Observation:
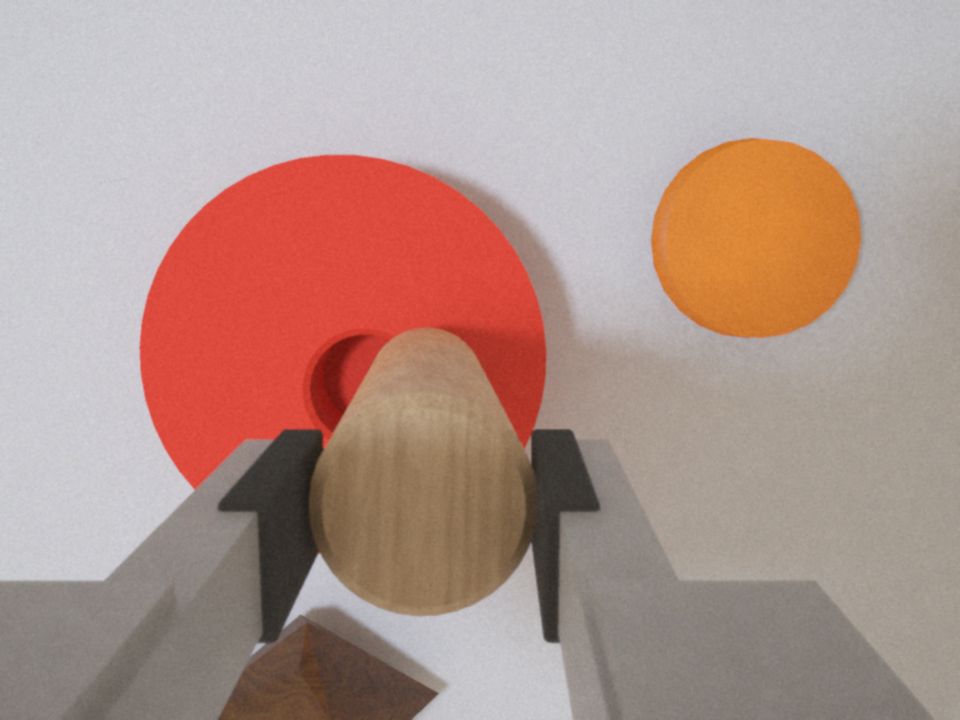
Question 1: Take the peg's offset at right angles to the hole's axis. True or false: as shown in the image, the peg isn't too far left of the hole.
True
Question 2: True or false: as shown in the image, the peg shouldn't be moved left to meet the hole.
False
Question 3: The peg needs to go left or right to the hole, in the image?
Left
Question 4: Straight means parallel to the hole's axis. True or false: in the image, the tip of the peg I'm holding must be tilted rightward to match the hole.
True
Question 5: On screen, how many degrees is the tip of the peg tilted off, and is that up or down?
2°, down
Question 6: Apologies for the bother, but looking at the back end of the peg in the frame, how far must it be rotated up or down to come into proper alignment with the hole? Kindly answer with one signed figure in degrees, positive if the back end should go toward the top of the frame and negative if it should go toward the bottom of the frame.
-2°
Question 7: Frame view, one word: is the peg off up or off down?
up
